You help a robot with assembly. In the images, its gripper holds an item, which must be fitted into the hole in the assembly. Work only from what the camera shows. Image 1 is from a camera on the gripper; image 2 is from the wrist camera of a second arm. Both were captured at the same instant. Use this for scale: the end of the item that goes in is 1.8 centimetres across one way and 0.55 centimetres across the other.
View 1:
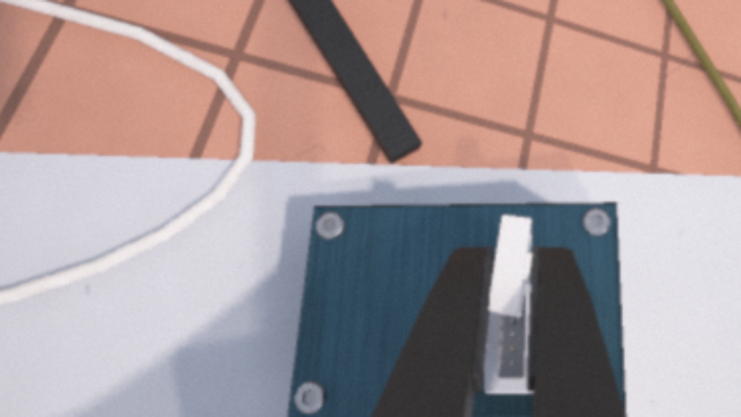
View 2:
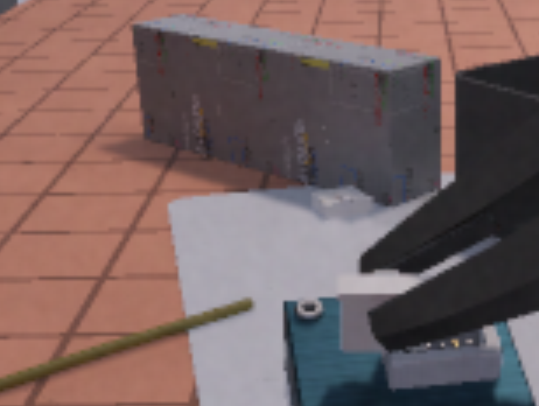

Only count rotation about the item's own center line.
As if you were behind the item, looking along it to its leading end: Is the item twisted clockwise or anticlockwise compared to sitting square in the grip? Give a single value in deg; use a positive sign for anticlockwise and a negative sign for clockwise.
-7
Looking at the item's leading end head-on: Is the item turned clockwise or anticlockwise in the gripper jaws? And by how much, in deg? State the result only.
Anticlockwise, 7°
